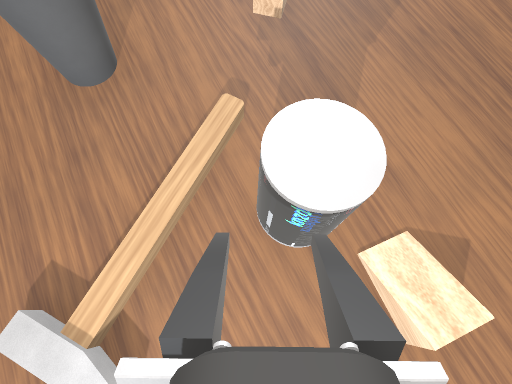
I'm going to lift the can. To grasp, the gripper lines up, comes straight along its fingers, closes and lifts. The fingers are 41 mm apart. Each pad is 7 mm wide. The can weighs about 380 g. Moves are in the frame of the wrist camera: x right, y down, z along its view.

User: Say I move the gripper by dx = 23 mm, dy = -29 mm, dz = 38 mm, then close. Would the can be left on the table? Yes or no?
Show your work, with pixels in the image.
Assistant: Open fingertips: (272, 181) and (338, 182)
Their height above the table: 93 mm
Way in: a finger hits the can at (349, 207).
Answer: Yes
